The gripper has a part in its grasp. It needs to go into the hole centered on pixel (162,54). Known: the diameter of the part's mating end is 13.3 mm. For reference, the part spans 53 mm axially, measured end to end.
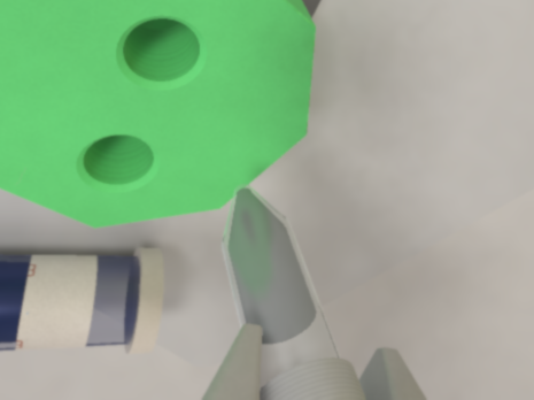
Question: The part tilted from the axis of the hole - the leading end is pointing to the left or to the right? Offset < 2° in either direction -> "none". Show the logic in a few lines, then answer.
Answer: Leading end at (242, 189)
30 mm back along its center line: (284, 328)
If it were straight, that would be at (272, 329)
The difference has a component of 12.6 px to the right
At about 6.33 px/mm, that's 12.6 / 6.33 = 2.0 mm
Its back end leans asin(2.0 / 30) = 4° that way, so its leading end points to the left
Answer: Left
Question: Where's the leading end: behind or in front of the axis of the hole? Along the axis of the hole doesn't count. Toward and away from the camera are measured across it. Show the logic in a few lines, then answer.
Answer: Leading end at (242, 189), hole at (162, 54)
Gap along the axis ≈ 17.9 mm
Pushed straight in, it lands at (230, 132)
Its miss has a component of 87.2 px away from the viewer
Scale that way ≈ 3.69 px/mm
Offset = 87.2 / 3.69 = 23.6 mm
Answer: Behind
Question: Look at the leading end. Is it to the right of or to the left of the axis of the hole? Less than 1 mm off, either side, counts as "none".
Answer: Right
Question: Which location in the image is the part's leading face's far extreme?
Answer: (243, 195)
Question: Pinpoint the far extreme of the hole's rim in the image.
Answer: (168, 84)
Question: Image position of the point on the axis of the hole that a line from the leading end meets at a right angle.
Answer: (166, 109)
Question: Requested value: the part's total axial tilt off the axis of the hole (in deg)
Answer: 4°
